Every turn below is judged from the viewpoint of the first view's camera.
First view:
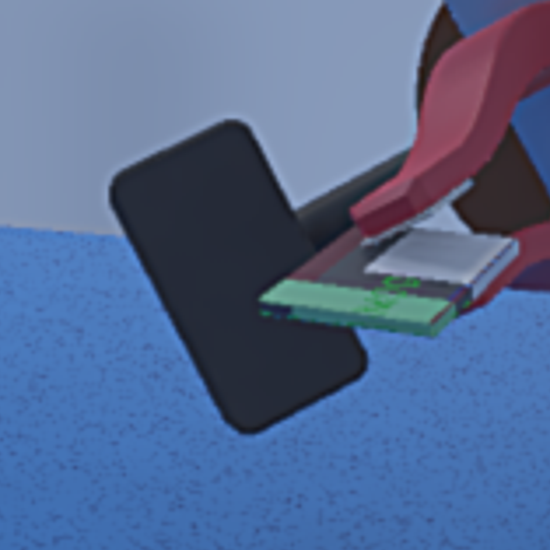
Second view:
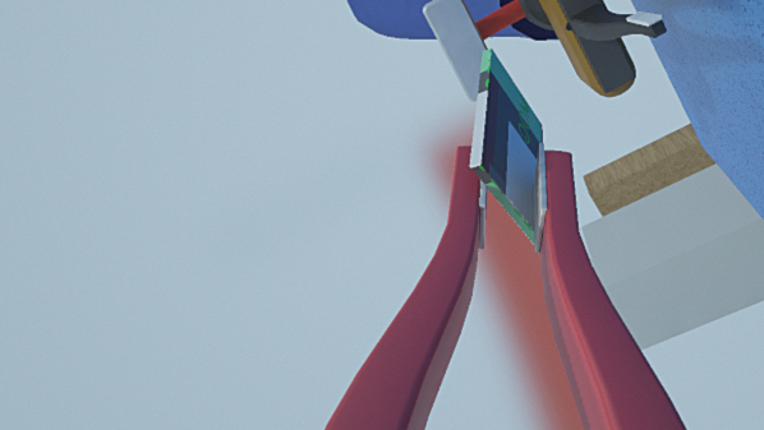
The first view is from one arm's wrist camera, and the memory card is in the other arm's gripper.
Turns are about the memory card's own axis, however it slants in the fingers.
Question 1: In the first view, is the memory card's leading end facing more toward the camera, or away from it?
Toward
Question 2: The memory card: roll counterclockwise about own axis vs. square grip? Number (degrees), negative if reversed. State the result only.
-31
